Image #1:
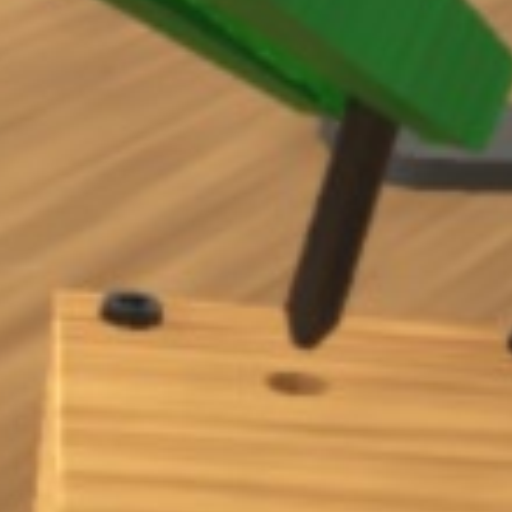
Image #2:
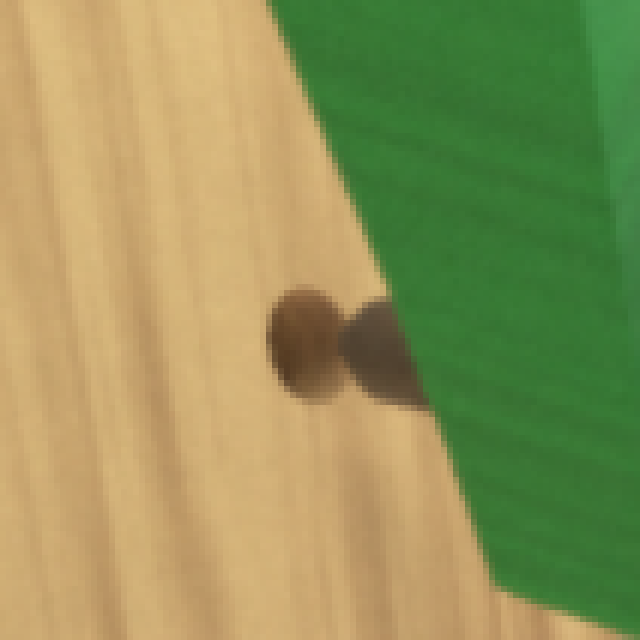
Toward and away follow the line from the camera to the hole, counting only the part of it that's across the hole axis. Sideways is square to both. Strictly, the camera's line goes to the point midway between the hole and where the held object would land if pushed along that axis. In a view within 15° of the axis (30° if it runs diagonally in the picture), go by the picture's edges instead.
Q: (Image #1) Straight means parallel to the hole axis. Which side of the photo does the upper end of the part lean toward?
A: The right.

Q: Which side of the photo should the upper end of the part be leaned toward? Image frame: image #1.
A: The left.

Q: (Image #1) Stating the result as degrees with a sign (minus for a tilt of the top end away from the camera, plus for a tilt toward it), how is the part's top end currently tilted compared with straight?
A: +4°

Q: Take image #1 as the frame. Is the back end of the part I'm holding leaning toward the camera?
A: Yes.
